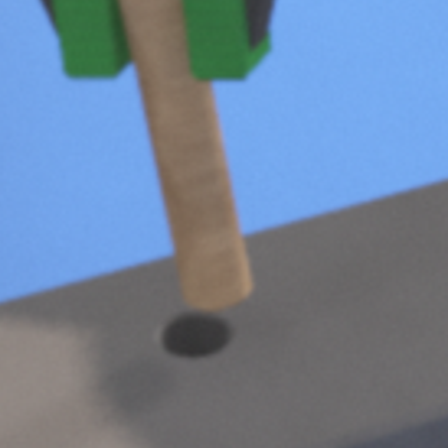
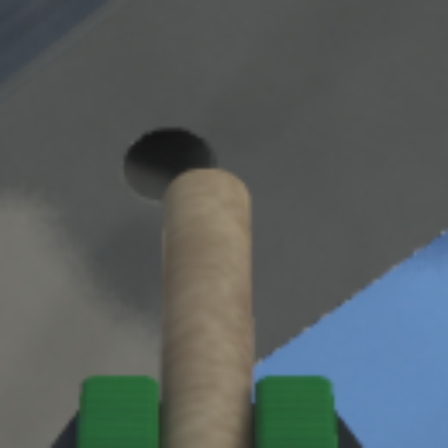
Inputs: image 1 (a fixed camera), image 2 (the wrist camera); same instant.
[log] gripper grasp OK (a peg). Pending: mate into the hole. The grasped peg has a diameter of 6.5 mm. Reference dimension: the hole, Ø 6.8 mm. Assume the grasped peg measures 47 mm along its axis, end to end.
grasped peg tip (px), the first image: (218, 295)
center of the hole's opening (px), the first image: (195, 334)
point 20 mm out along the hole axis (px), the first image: (183, 159)
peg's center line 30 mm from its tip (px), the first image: (161, 15)
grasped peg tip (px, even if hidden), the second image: (206, 198)
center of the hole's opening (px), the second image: (167, 167)
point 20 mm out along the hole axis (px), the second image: (199, 333)
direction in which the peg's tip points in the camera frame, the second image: [0.00, -0.66, 0.75]
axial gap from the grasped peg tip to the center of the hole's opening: 4.7 mm
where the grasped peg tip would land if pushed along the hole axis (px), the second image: (199, 161)
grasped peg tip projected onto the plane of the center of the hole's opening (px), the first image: (220, 335)

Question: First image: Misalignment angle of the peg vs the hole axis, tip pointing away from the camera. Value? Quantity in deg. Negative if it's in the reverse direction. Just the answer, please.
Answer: -2

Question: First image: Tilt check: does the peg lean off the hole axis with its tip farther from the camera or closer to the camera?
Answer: closer

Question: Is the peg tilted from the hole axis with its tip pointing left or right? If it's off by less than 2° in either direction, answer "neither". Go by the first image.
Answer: right

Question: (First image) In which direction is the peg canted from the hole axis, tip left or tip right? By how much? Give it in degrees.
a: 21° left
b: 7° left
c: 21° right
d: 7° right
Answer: d

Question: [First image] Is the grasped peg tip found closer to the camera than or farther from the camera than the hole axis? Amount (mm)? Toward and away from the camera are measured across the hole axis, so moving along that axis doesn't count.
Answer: closer, 0.4 mm

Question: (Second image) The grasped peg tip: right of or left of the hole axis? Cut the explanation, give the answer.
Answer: right

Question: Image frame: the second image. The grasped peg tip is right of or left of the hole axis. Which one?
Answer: right
